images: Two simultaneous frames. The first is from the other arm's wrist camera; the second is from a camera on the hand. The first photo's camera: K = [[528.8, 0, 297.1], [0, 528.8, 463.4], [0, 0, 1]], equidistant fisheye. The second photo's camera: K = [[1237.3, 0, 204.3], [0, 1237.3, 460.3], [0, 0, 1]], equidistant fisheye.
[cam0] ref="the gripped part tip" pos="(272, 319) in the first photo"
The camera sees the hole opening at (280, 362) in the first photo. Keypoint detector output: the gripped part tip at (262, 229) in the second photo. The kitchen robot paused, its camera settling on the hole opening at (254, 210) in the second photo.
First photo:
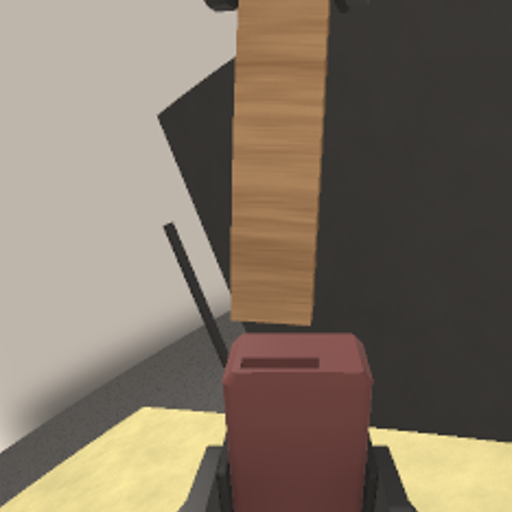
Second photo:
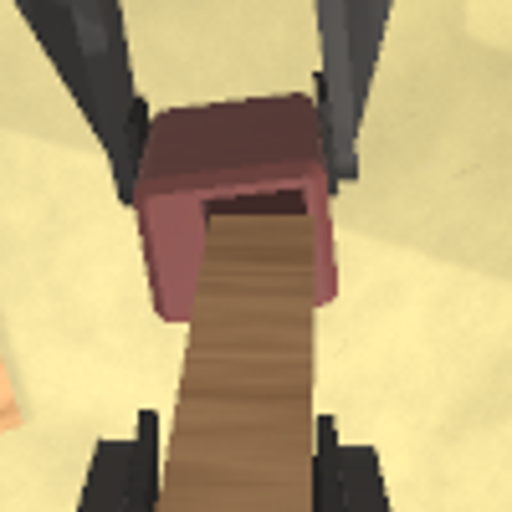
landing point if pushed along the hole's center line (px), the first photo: (273, 364)
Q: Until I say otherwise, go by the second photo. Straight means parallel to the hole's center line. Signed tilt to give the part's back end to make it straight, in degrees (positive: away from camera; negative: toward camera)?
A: -2.5°
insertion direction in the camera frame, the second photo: [0.04, -0.55, 0.83]
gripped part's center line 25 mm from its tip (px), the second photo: (256, 300)
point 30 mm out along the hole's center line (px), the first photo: (278, 235)
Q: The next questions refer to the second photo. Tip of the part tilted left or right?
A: Right
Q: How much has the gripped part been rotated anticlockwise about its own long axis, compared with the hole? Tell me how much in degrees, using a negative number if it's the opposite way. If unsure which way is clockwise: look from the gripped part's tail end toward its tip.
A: -6.6
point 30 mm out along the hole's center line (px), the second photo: (253, 282)
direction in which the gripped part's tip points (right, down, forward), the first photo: [-0.04, 0.83, 0.55]
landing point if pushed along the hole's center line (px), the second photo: (262, 204)
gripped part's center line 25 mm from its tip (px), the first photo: (275, 207)
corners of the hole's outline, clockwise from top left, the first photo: (242, 357), (318, 357), (319, 368), (239, 369)
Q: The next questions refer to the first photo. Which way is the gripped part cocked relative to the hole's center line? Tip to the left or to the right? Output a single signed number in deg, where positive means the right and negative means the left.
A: -2.6
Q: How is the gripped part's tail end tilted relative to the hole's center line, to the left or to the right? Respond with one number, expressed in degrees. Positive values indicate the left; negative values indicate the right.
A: -2.6
